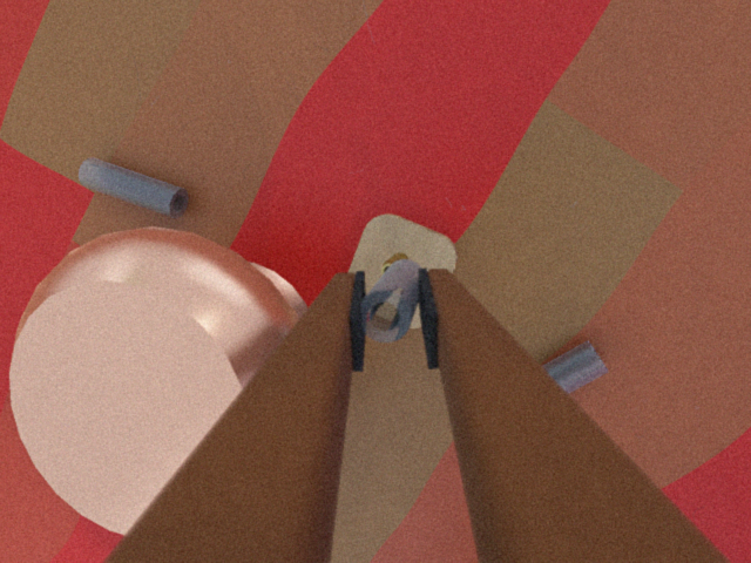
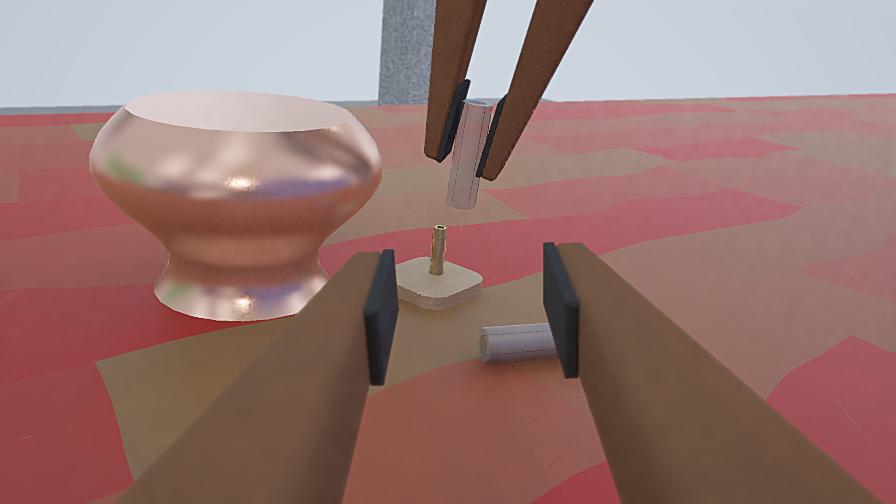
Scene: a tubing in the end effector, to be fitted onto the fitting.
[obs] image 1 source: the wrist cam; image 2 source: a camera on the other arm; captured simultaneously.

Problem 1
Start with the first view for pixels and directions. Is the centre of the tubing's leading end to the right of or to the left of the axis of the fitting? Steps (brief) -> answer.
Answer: Leading end at [405, 279], fitting at [388, 271]
Gap along the axis ≈ 8.7 mm
Pushed straight on, it lands at [411, 272]
Its miss has a component of 22.9 px to the right
Scale that way ≈ 3.92 px/mm
Offset = 22.9 / 3.92 = 5.8 mm
=> Right

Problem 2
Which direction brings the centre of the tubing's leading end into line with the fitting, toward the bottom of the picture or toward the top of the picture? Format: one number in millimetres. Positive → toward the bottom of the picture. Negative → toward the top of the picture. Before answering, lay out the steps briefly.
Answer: Leading end at [405, 279], fitting at [388, 271]
Gap along the axis ≈ 8.7 mm
Pushed straight on, it lands at [411, 272]
Its miss has a component of 0.3 px toward the bottom of the picture
Scale that way ≈ 3.92 px/mm
Offset = 0.3 / 3.92 = 0.1 mm
=> -0.1
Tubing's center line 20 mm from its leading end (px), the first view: [393, 299]
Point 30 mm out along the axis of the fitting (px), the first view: [357, 297]
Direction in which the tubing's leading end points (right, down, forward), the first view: [0.17, -0.21, 0.96]
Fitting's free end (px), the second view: [440, 227]
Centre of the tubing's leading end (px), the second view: [460, 204]
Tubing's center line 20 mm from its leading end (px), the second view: [470, 142]
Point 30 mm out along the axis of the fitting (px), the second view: [448, 134]
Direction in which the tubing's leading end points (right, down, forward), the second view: [-0.15, 0.91, 0.39]
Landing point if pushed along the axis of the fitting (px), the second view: [457, 230]
